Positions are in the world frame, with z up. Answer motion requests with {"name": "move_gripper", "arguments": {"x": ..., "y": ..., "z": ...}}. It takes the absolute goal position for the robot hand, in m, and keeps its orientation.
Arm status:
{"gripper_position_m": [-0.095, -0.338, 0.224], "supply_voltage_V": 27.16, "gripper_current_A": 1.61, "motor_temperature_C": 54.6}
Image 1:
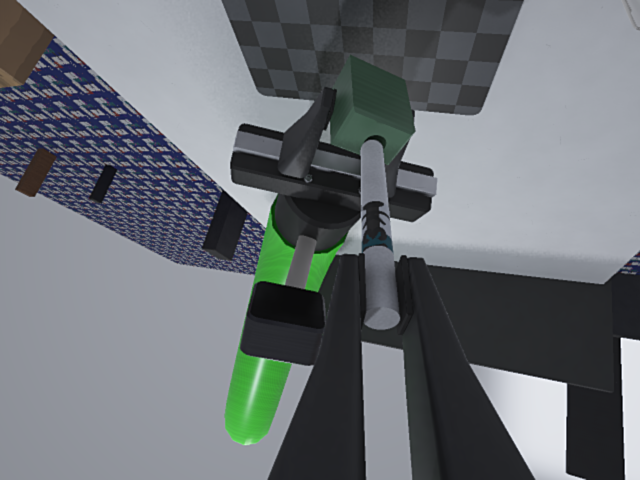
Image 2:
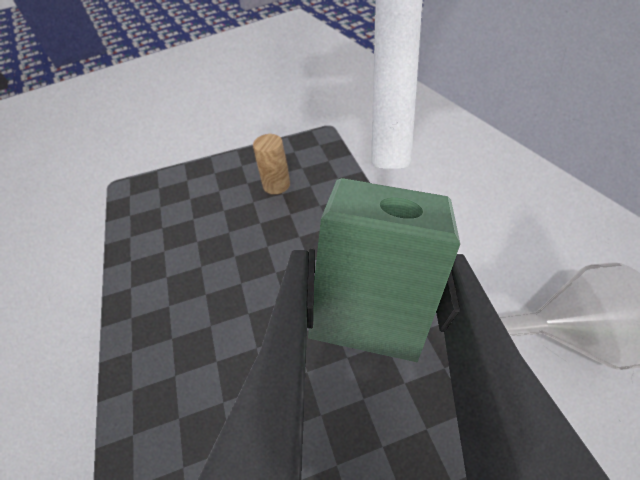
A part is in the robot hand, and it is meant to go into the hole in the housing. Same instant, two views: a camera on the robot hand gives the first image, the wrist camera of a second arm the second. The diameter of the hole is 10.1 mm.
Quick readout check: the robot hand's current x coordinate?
-0.095 m
